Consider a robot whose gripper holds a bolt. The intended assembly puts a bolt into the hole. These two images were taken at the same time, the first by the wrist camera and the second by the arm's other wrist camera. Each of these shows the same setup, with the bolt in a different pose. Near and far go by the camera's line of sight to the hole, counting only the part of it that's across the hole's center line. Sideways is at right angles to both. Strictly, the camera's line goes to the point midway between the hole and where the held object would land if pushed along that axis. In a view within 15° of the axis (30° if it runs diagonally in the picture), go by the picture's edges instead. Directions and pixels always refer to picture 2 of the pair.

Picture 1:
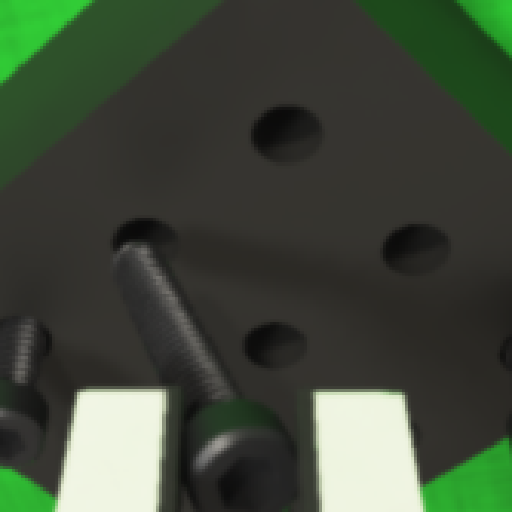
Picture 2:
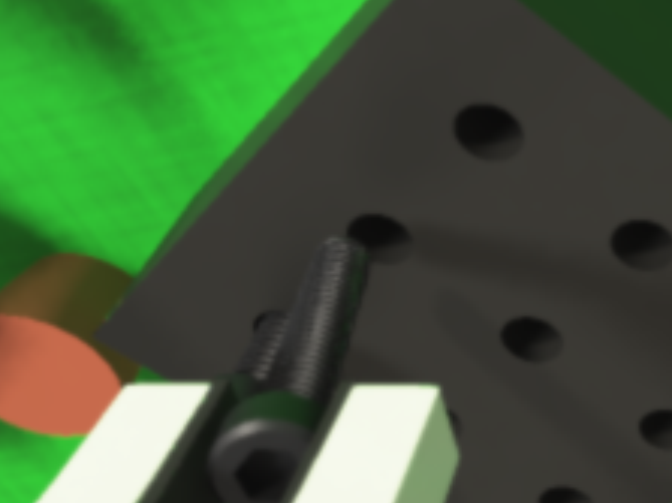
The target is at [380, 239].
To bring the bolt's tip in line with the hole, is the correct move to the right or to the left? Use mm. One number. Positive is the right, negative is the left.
+2.4

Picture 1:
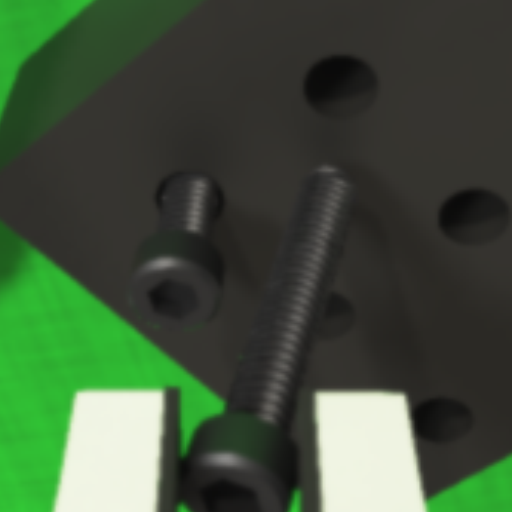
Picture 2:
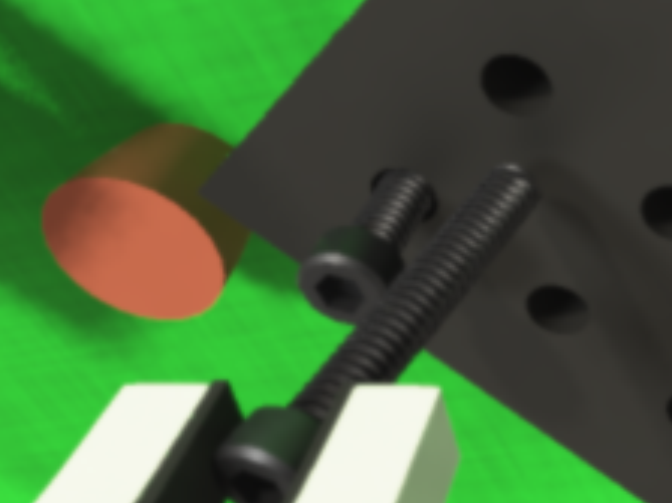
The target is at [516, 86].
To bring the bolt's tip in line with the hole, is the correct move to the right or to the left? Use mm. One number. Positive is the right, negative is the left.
-4.8
